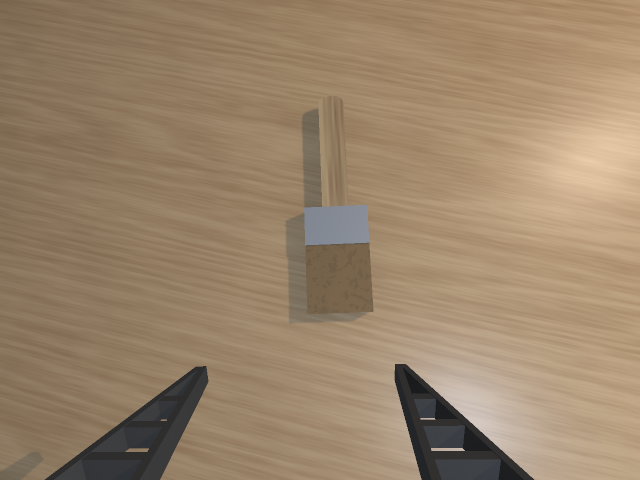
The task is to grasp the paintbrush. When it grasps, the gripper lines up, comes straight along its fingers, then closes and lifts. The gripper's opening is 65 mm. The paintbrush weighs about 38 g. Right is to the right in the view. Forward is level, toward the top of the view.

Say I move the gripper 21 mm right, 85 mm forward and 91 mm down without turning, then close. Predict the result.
The fingers miss it, and close on air.

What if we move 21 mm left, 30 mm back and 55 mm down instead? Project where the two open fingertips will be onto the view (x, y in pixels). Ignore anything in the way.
[203, 413] and [334, 412]

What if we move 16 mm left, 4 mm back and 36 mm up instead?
[86, 426] and [355, 425]

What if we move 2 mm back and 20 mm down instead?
[225, 367] and [385, 365]
